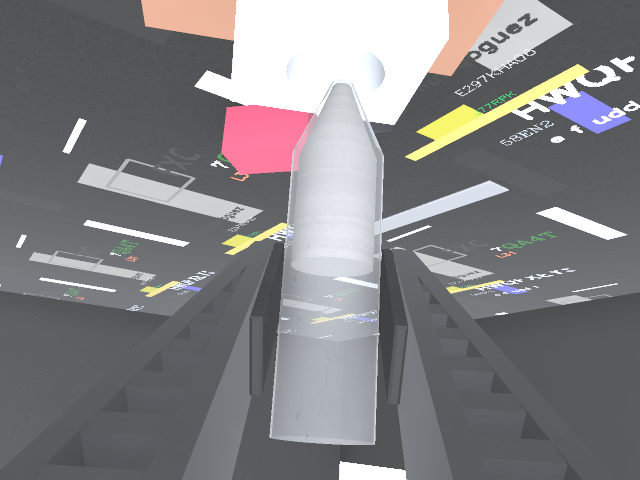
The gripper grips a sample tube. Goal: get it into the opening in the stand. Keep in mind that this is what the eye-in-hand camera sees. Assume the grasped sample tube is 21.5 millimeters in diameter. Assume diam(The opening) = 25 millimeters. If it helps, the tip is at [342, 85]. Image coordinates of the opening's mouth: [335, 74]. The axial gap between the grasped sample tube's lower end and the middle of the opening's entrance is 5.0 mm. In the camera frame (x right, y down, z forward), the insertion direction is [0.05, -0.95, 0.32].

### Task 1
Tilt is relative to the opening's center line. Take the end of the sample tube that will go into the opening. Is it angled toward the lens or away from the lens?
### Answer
Toward the lens

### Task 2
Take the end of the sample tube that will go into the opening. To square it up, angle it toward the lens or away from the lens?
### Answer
Away from the lens

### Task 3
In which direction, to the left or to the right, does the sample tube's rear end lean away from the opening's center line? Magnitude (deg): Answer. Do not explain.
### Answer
1° left

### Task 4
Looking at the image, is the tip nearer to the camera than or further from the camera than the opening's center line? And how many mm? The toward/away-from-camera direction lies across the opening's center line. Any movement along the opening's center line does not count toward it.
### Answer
3 mm nearer

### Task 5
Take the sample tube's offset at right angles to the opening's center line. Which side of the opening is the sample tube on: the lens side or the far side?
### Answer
the lens side
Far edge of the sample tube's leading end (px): [341, 91]
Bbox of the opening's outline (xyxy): [286, 42, 384, 101]
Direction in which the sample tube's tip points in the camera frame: [0.06, -0.96, 0.28]
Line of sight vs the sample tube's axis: 58°
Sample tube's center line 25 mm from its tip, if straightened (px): [337, 178]
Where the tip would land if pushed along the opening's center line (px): [342, 67]
